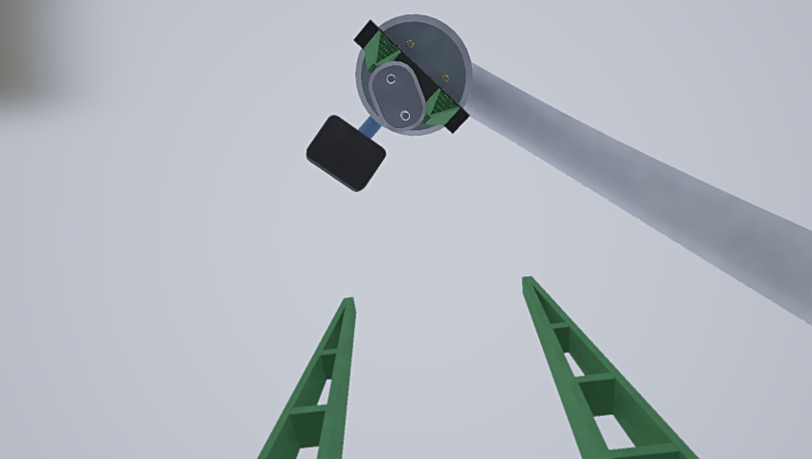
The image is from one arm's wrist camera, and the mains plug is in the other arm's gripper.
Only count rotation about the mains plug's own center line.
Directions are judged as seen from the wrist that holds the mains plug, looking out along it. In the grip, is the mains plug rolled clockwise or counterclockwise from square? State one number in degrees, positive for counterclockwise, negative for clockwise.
25.8
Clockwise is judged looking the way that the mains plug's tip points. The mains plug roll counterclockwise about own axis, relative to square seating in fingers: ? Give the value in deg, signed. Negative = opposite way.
25.8
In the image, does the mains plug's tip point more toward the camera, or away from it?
Toward
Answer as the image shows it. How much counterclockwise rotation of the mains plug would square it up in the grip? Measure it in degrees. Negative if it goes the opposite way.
25.8
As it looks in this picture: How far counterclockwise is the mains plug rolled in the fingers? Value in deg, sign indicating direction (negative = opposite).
-25.8
